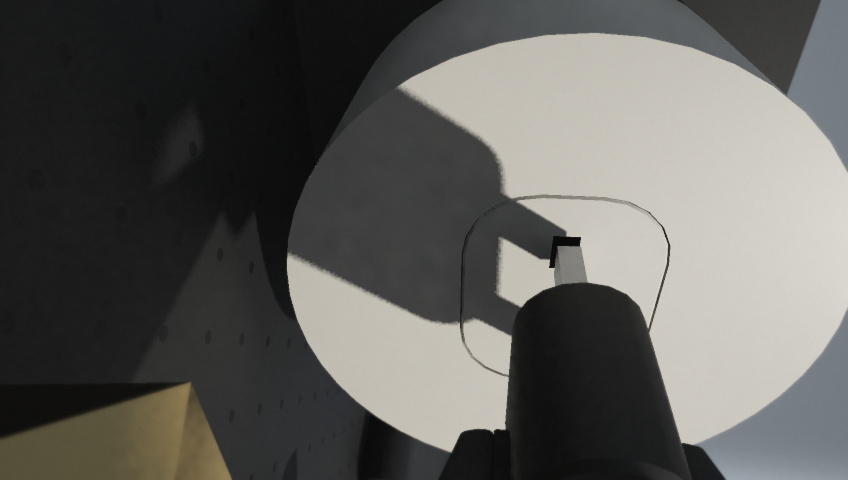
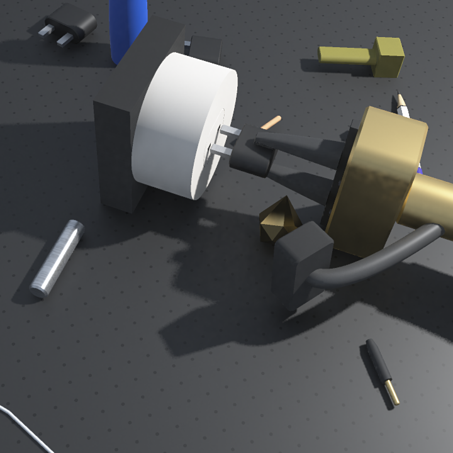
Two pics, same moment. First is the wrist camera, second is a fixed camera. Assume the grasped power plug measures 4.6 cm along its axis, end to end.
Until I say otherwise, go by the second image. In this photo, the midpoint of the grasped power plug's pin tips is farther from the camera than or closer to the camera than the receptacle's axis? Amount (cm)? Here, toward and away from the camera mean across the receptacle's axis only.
0.03 cm closer

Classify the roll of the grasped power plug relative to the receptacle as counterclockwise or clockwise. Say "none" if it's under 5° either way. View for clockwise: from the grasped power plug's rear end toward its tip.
none

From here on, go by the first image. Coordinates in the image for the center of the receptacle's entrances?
[557, 299]

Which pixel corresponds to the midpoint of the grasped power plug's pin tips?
[560, 306]

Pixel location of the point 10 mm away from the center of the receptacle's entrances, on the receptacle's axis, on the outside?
[562, 337]

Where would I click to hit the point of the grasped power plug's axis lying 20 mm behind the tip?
[570, 391]

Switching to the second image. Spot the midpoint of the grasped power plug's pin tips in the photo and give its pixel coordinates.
[216, 138]

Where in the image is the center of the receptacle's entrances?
[214, 137]

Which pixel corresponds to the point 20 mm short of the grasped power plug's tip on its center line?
[240, 145]

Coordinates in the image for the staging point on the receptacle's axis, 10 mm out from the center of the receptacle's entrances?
[226, 141]

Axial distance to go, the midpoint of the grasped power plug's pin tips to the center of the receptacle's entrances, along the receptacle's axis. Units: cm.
0.18 cm

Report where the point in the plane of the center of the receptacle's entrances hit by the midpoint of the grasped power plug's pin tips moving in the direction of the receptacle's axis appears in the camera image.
[214, 137]

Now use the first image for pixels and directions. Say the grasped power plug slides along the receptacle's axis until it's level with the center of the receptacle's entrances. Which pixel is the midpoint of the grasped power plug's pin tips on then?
[559, 299]
